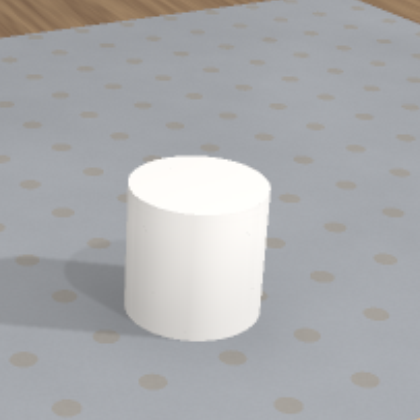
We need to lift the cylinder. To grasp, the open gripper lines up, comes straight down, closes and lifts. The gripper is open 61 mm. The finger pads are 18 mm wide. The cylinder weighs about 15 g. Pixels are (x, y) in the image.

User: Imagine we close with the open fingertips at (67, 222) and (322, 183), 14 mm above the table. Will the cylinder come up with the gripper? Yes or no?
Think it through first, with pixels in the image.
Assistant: Way in: clear.
The fingers overlap it by 13 mm from their tips.
They only catch its edge, so the first finger pushes it aside.
Answer: No
